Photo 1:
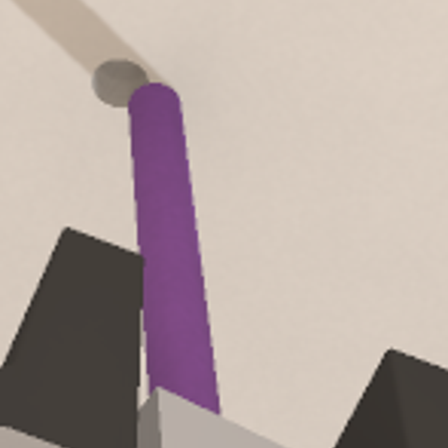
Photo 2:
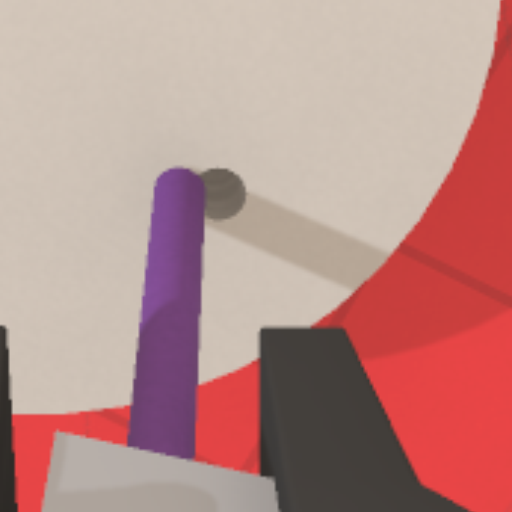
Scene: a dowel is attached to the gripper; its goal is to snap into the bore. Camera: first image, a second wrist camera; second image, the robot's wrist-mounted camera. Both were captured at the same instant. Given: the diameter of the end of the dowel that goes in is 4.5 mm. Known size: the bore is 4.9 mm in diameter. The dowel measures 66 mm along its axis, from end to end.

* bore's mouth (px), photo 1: [120, 83]
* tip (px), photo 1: [154, 105]
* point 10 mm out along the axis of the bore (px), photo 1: [110, 160]
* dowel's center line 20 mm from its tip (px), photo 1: [170, 266]
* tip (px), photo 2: [179, 190]
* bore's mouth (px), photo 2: [218, 194]
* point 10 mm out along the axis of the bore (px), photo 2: [227, 249]
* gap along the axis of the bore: 0.4 mm
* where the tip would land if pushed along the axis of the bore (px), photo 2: [179, 188]
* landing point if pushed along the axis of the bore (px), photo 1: [154, 102]
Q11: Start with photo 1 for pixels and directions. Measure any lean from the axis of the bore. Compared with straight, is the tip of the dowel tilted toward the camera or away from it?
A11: The tip is tilted 3° away from the camera.
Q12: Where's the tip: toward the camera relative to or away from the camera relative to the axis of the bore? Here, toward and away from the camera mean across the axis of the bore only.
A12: away
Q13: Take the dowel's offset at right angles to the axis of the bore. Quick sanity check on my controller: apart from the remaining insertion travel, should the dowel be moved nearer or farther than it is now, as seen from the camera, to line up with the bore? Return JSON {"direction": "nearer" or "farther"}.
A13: {"direction": "nearer"}
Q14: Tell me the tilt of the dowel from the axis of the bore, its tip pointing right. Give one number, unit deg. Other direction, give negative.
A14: -6
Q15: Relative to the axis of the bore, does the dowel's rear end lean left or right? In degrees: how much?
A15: 6 degrees right
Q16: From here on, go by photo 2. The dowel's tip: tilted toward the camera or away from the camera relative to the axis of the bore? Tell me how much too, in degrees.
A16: 5 degrees toward
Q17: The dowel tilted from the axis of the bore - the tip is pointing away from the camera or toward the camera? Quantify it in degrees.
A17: 5 degrees toward
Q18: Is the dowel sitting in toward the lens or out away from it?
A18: in
